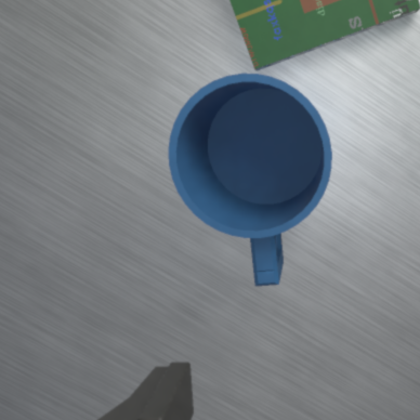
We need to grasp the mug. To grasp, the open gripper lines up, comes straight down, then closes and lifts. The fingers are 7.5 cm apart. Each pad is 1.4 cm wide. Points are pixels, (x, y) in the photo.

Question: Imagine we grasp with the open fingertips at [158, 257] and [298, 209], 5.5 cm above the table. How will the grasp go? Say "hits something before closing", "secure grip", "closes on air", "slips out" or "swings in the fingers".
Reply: hits something before closing
